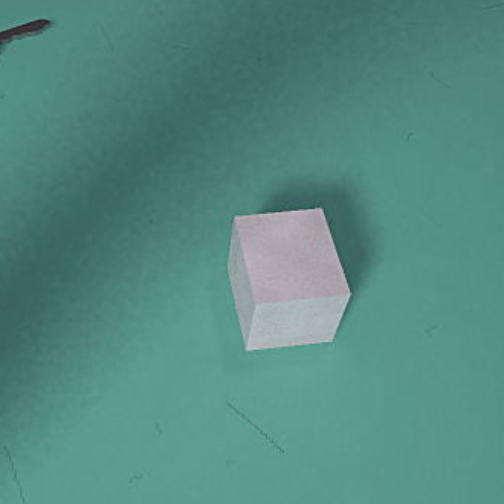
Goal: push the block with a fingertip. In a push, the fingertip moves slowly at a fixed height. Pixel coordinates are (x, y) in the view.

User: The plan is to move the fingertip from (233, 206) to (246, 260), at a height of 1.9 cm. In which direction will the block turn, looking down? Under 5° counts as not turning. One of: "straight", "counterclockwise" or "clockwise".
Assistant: counterclockwise
